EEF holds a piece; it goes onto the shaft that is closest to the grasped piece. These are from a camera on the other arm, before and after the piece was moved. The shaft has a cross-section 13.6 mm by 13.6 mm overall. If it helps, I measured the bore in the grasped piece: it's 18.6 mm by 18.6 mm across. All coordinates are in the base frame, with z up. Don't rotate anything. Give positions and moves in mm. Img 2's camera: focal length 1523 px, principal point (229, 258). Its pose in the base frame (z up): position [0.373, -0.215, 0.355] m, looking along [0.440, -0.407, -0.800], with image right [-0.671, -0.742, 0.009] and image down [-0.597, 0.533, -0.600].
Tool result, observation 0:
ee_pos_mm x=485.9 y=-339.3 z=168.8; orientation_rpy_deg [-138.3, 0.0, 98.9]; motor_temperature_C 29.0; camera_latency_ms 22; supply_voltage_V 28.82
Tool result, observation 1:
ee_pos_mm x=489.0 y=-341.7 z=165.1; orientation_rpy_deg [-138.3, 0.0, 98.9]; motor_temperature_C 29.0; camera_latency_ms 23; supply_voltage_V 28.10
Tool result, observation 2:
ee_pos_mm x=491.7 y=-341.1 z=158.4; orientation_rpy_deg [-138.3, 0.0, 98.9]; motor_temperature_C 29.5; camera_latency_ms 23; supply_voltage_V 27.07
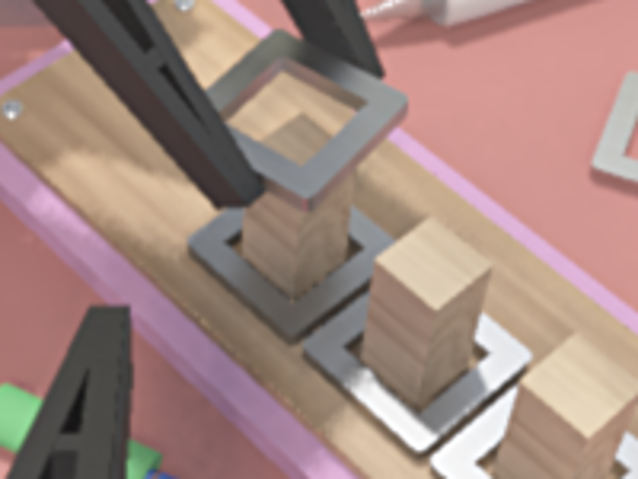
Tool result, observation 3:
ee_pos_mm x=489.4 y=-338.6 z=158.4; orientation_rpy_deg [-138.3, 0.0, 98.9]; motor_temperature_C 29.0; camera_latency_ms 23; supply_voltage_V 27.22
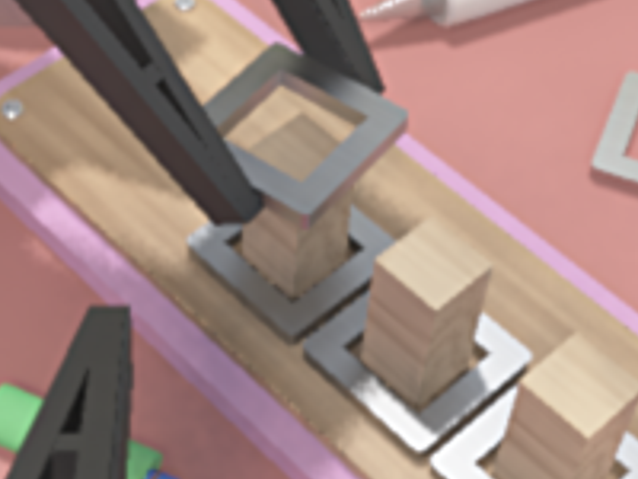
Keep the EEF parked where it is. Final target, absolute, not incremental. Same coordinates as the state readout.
x=489.4 y=-338.6 z=158.4
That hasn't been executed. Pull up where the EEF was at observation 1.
x=489.0 y=-341.7 z=165.1
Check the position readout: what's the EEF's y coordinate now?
-338.6
